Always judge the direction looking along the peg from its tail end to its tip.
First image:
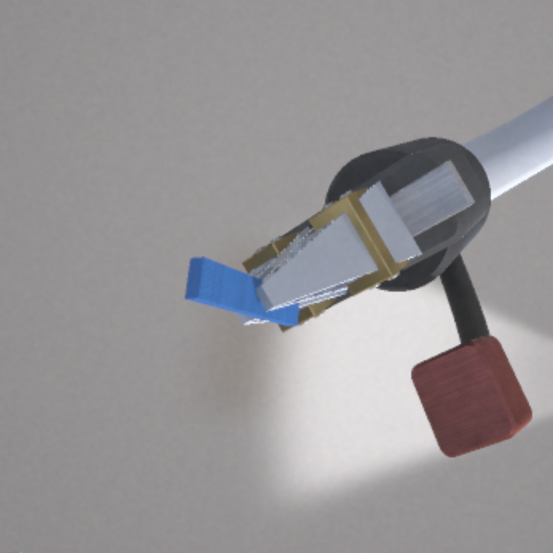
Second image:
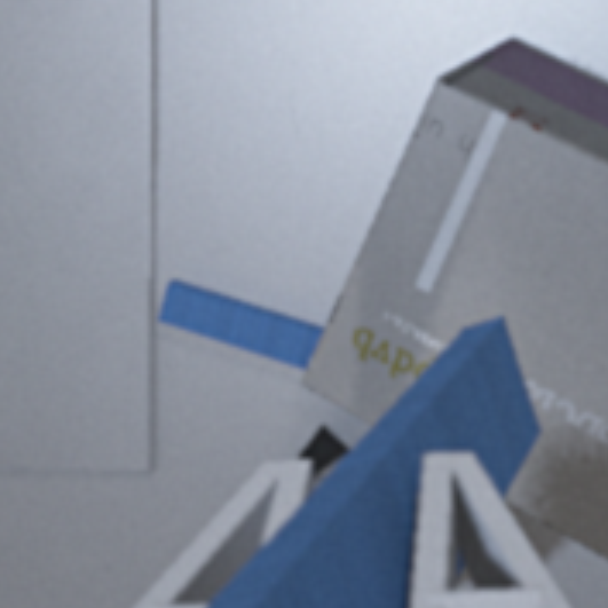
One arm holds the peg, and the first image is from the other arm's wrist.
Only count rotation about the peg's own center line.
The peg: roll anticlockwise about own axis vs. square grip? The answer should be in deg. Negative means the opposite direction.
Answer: +18.0

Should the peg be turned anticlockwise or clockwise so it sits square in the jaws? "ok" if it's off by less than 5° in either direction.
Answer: Clockwise

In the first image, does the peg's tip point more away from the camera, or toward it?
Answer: Toward
